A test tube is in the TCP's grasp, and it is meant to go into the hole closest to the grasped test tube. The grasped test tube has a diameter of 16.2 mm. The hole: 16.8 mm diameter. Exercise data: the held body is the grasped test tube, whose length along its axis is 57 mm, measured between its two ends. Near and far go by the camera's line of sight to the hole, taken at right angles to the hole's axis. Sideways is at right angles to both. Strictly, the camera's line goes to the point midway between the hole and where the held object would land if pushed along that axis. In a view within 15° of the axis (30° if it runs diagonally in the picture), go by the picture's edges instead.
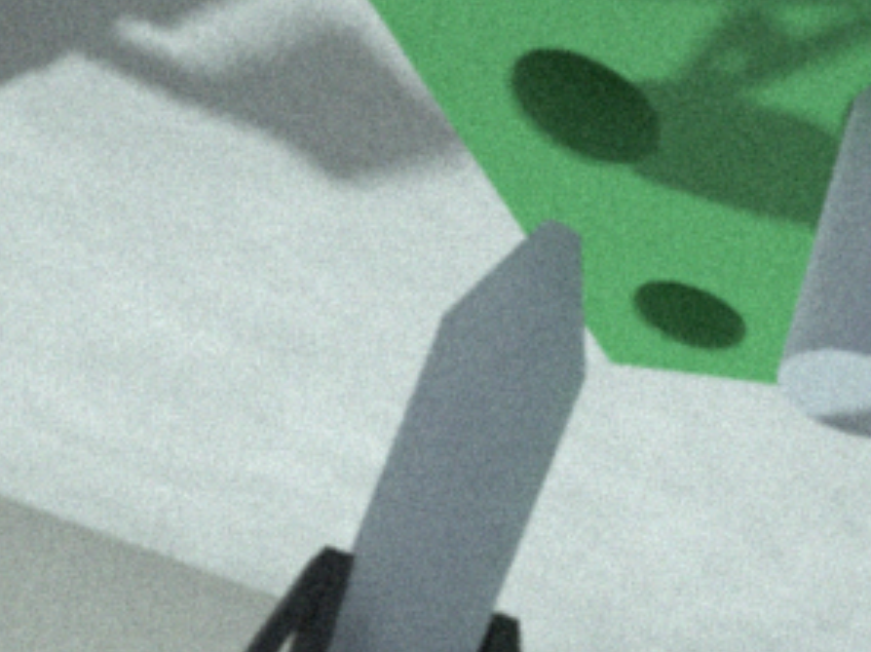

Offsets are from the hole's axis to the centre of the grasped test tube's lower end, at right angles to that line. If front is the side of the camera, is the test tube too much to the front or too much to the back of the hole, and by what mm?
Too much to the back, 4 mm.
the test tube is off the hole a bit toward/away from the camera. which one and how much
away, 4 mm
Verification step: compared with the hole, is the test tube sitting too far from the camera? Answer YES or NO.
YES
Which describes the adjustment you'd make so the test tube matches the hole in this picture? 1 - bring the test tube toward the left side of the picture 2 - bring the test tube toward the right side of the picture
1
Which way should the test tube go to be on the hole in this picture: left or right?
left
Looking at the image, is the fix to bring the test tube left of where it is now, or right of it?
The fix is to bring it left.
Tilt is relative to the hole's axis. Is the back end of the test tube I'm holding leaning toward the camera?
No.
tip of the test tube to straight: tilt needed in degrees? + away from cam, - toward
+22°
